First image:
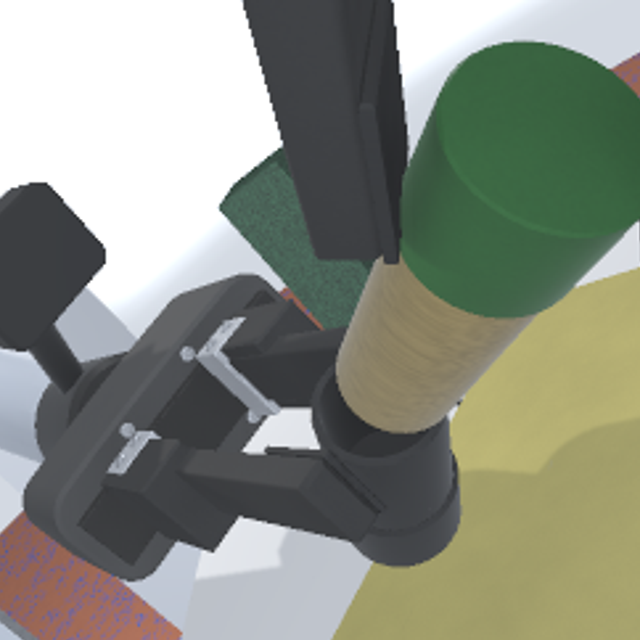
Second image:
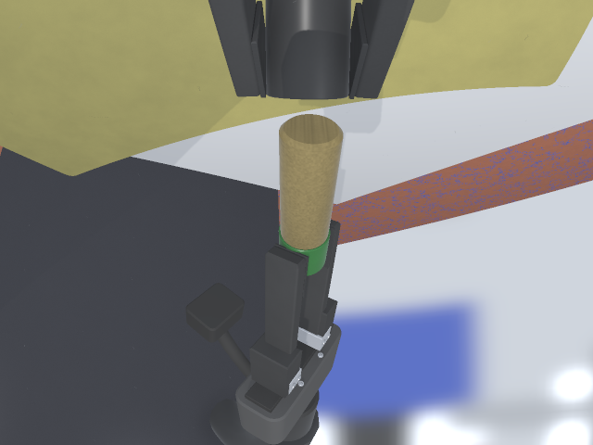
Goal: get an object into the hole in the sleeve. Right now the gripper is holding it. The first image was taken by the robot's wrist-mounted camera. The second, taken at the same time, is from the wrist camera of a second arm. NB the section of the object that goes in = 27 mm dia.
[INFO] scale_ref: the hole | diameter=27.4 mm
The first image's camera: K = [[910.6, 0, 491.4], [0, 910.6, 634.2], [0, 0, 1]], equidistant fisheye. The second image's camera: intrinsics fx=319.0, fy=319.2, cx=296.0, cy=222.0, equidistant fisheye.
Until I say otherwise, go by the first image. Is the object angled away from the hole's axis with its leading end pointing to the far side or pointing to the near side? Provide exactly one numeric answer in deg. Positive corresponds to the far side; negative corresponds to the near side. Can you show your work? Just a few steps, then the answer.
Leading end at (398, 374)
50 mm back along its center line: (459, 276)
If it were straight, that would be at (373, 219)
The difference has a component of 59.4 px to the near side
At about 4.62 px/mm, that's 59.4 / 4.62 = 12.9 mm
Its back end leans asin(12.9 / 50) = 15° that way, so its leading end points to the far side
So: 15

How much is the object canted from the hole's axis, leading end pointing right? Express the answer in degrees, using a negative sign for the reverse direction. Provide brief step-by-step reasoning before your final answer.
Leading end at (398, 374)
50 mm back along its center line: (459, 276)
If it were straight, that would be at (373, 219)
The difference has a component of 73.6 px right
At about 6.18 px/mm, that's 73.6 / 6.18 = 11.9 mm
Its back end leans asin(11.9 / 50) = 14° that way, so its leading end points left
So: -14

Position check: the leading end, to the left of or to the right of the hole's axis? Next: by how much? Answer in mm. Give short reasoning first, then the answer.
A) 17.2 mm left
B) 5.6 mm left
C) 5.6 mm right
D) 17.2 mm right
Leading end at (398, 374), hole at (378, 403)
Gap along the axis ≈ 14.6 mm
Pushed straight in, it lands at (403, 408)
Its miss has a component of 24.6 px right
Scale that way ≈ 4.43 px/mm
Offset = 24.6 / 4.43 = 5.6 mm
So: C

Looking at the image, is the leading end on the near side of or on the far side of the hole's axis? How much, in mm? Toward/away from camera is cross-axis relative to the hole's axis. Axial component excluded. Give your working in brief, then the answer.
The first image: leading end at (398, 374), hole at (378, 403)
The second image: leading end at (311, 128), hole at (307, 94)
Let g be the gap along the axis, d the offset away from the first image's camera, and s the offset to the right in the first image
s ≈ 5.5 mm
In the first image it looks 5.2 mm out along the axis: 0.51 g + 0.86 d - 0.02 s = 5.2
In the second image it looks 13.9 mm out along the axis: 0.99 g + 0.07 d - 0.08 s = 13.9
Solving: g = 14.7 mm, d = -2.5 mm
So: 2.5 mm to the near side
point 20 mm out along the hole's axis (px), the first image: (367, 356)
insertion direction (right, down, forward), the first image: [-0.01, 0.26, 0.96]
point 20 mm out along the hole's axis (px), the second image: (306, 143)
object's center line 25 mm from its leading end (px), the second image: (308, 173)
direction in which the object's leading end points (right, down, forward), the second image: [0.03, -0.64, -0.76]
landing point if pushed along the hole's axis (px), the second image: (312, 93)
